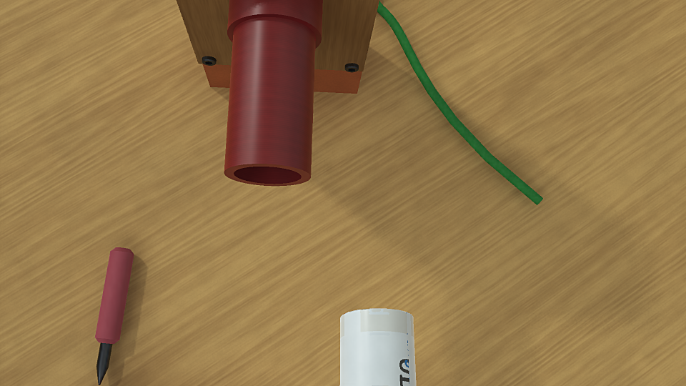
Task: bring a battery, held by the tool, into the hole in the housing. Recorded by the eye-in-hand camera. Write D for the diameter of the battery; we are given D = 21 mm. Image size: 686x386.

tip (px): (376, 316)
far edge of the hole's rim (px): (270, 183)
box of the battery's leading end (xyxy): [340, 307, 413, 325]
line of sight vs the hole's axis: 75°
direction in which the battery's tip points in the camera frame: [0.00, -0.91, 0.42]
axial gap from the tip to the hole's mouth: 44 mm
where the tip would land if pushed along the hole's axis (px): (378, 167)
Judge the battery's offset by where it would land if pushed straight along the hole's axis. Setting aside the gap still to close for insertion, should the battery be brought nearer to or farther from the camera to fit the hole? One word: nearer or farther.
farther
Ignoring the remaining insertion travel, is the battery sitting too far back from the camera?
No.
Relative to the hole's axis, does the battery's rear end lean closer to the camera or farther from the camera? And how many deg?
closer, 11°
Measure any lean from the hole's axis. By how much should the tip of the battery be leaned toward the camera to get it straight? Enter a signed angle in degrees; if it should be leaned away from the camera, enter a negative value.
11°
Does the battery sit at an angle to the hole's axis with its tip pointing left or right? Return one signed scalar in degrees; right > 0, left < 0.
-1
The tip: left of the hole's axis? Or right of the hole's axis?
right
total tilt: 11°
